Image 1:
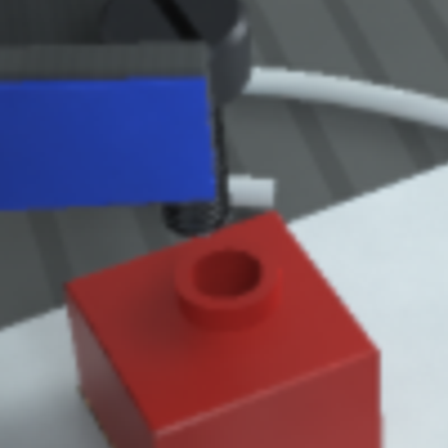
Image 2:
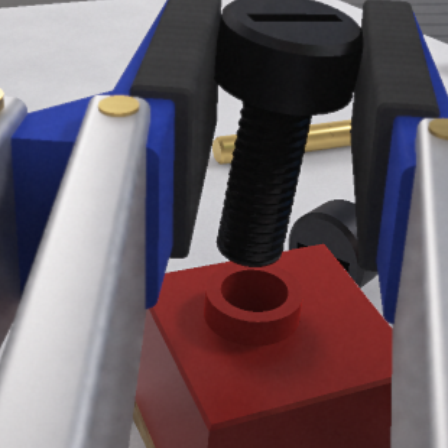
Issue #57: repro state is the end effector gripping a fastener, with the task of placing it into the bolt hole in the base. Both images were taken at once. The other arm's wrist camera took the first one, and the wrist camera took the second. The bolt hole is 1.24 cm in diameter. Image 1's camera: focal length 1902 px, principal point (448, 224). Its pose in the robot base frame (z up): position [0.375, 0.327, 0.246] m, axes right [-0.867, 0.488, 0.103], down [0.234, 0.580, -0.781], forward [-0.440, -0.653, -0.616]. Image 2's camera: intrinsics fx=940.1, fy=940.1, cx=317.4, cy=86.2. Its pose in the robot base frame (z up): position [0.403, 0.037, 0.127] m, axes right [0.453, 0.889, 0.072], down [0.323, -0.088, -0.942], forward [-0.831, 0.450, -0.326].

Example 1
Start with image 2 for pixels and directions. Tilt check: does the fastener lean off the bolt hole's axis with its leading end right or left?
left
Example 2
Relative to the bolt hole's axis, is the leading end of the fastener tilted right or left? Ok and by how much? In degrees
left, 4°
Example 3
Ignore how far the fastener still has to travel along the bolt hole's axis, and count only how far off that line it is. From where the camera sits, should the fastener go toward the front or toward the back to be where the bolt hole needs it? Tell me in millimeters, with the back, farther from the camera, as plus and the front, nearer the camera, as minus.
+4 mm
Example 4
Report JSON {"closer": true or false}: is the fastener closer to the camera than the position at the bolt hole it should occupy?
{"closer": true}
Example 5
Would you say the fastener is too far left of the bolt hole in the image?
Yes
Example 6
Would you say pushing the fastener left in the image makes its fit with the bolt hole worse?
Yes
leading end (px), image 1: (197, 214)
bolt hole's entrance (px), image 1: (226, 273)
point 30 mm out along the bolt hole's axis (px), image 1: (214, 136)
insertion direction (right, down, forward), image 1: [-0.01, 0.75, 0.66]
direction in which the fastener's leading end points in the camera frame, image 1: [-0.01, 0.70, 0.72]
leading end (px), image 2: (249, 248)
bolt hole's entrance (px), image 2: (254, 290)
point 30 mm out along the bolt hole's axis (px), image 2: (271, 146)
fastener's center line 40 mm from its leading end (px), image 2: (291, 37)
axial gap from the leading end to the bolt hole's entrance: 12 mm
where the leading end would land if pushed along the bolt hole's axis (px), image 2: (243, 303)
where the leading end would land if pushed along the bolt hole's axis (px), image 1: (202, 267)
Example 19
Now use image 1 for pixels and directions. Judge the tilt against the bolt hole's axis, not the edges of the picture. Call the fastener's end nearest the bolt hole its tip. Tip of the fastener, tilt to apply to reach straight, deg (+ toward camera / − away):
4°
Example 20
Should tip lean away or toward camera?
toward
